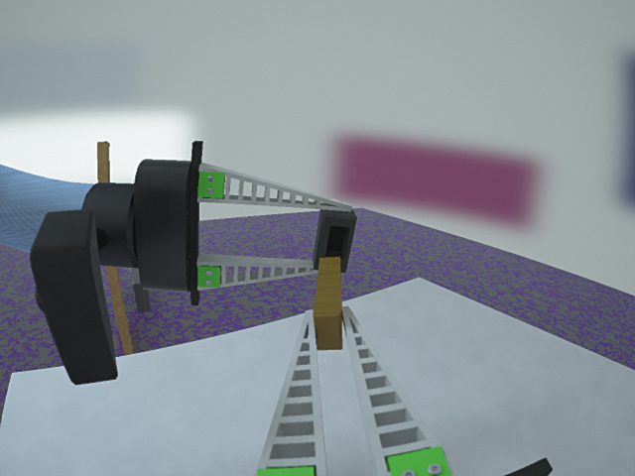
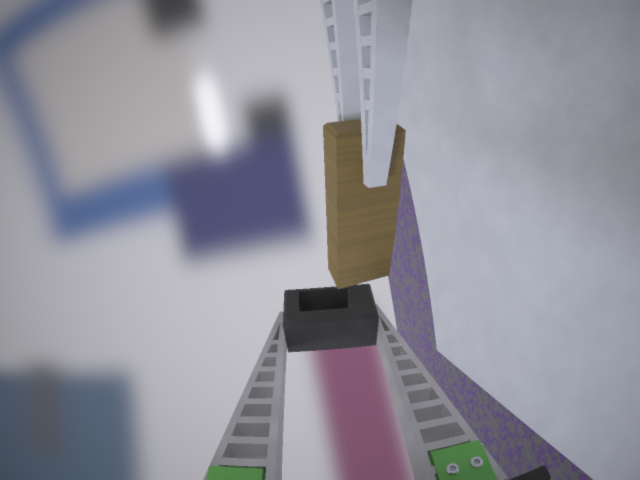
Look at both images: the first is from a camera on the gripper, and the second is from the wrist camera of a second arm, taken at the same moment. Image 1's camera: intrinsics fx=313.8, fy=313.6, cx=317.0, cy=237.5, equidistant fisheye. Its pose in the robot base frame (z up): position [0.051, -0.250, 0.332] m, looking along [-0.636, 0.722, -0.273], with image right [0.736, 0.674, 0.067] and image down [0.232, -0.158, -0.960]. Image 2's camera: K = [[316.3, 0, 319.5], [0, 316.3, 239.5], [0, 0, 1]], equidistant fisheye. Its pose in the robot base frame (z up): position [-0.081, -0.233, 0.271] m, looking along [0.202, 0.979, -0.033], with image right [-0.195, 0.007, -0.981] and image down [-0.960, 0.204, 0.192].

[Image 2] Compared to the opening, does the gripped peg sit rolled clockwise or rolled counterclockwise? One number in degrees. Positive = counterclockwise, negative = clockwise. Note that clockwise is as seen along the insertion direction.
13
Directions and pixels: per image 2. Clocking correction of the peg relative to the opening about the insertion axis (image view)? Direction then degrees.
CW 13 deg
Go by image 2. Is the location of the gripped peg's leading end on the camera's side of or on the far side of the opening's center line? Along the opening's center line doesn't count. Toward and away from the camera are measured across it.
Camera's side
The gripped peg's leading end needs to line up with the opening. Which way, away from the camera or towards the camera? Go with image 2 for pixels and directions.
Away
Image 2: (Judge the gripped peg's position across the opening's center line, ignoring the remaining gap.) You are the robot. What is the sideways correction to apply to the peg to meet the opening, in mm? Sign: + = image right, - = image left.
-15.6 mm
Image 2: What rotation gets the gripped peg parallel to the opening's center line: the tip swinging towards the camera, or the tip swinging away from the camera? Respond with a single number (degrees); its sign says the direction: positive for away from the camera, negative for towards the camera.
-7
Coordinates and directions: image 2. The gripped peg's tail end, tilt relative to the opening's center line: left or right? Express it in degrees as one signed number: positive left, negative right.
-1
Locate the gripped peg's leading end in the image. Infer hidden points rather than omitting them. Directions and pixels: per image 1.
(331, 272)
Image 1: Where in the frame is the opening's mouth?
(337, 242)
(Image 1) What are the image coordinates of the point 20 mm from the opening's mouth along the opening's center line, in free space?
(341, 254)
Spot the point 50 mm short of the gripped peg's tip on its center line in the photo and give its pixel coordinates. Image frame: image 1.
(329, 315)
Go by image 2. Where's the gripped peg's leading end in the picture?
(358, 274)
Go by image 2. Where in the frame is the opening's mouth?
(324, 299)
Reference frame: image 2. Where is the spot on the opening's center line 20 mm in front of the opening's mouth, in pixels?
(322, 265)
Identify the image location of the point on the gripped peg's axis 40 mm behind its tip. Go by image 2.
(362, 194)
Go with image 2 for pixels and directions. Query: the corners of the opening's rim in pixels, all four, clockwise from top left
(298, 291), (347, 288), (351, 307), (298, 311)
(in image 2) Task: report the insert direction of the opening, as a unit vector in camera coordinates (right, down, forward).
[0.05, 0.85, 0.53]
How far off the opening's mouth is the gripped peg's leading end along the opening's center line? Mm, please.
16.8 mm
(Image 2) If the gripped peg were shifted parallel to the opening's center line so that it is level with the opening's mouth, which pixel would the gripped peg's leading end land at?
(357, 301)
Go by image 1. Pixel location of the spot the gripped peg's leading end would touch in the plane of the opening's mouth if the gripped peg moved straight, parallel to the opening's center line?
(328, 261)
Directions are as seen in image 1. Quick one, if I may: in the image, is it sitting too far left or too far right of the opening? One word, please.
left
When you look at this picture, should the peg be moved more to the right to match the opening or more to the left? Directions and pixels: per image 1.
right
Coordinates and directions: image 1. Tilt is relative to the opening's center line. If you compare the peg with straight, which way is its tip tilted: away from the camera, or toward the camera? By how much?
Away from the camera, 2 degrees
